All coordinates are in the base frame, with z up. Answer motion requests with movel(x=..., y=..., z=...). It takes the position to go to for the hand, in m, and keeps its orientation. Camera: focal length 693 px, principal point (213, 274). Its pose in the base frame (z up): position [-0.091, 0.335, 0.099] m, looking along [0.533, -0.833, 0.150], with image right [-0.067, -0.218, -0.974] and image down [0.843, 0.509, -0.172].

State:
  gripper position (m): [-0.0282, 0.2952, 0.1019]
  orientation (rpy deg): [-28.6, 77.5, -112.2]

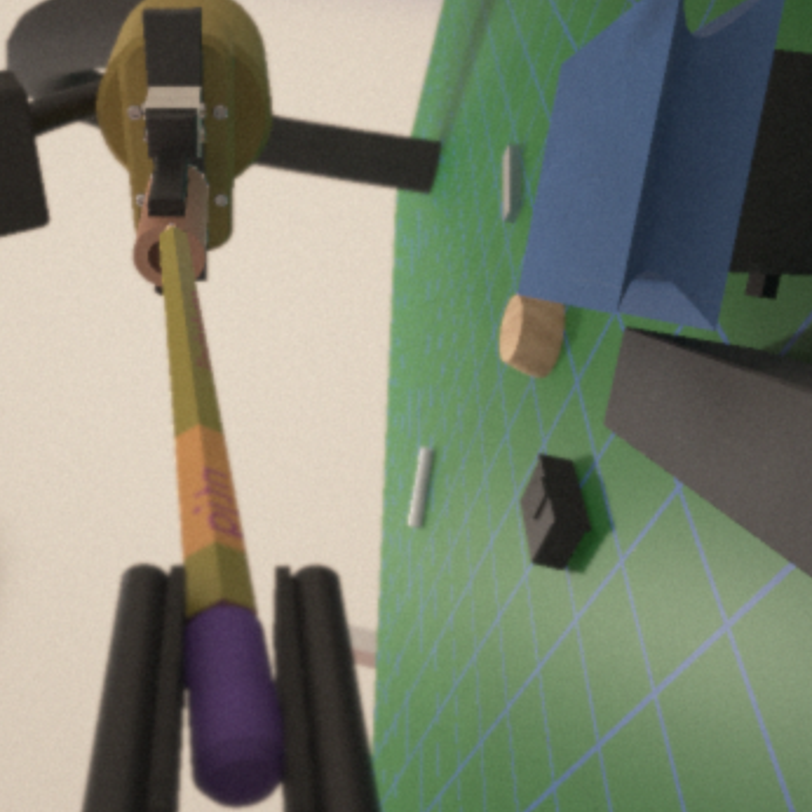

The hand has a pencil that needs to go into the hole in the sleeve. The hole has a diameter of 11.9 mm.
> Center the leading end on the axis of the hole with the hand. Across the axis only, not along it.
movel(x=-0.0146, y=0.2953, z=0.1025)
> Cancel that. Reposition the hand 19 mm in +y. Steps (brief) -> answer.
Now at [-0.0282, 0.2952, 0.1019]
Move by [0.0000, 0.0190, 0.0000]
x: -0.0282 + 0.0000 = -0.0282
y: 0.2952 + 0.0190 = 0.3142
z: 0.1019 + 0.0000 = 0.1019
Final answer: movel(x=-0.0282, y=0.3142, z=0.1019)
